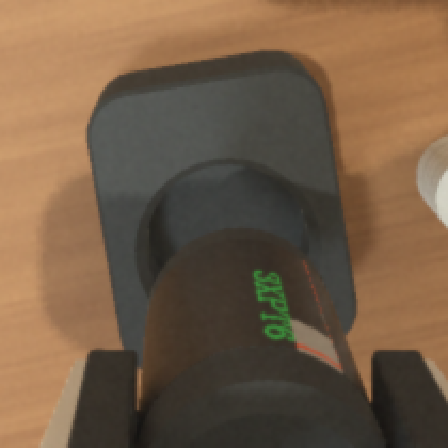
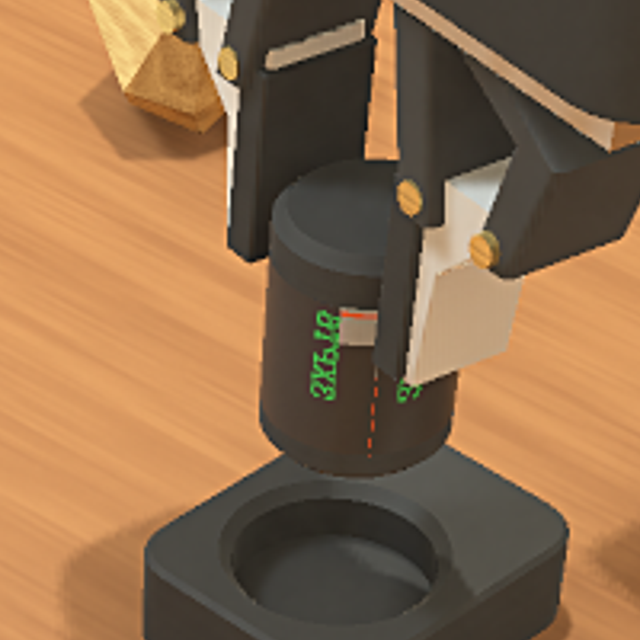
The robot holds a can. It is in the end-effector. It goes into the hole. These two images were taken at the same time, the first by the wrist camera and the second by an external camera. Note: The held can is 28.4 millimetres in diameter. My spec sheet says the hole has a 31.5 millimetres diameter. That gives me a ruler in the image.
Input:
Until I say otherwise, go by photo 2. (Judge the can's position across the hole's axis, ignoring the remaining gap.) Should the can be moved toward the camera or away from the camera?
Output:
toward the camera
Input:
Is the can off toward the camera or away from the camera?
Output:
away from the camera
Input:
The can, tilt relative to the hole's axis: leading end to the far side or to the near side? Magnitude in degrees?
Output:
0°
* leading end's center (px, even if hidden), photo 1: (238, 310)
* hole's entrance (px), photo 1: (228, 250)
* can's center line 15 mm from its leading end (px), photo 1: (247, 376)
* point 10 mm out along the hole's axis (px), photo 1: (232, 279)
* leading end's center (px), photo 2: (354, 428)
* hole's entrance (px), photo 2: (335, 551)
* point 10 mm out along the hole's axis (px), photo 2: (339, 497)
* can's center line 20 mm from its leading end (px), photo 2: (364, 313)
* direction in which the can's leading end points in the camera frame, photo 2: [0.02, 0.67, 0.74]
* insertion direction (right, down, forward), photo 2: [0.02, 0.67, 0.74]
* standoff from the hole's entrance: 2.19 cm
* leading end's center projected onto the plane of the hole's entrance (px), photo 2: (343, 547)
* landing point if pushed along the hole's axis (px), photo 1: (228, 242)
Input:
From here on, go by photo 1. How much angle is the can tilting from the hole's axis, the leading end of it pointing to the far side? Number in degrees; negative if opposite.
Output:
0
